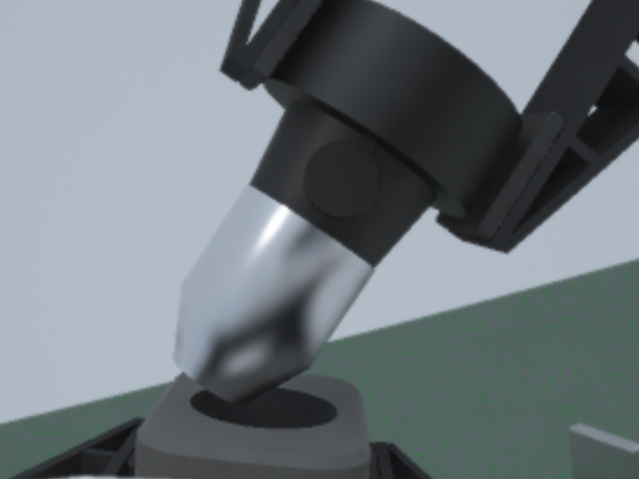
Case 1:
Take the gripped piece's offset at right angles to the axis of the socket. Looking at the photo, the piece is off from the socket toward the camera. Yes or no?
Yes
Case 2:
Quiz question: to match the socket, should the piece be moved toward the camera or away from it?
Away from it
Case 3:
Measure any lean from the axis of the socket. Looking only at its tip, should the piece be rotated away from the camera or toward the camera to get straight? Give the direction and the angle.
Away from the camera, 4°
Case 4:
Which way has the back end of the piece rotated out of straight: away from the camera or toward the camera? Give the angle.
Away from the camera, 4°
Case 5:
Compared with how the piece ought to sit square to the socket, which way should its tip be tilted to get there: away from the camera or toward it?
Away from the camera
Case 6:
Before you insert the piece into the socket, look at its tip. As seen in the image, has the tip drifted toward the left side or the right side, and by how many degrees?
The left side, 29 degrees
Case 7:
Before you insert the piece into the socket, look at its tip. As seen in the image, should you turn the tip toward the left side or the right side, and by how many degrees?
The right side, 29 degrees
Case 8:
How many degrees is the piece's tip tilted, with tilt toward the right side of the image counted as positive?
-29°
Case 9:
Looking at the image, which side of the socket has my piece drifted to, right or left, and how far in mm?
Left, 7 mm
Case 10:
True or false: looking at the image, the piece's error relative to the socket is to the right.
False
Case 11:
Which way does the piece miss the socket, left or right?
left
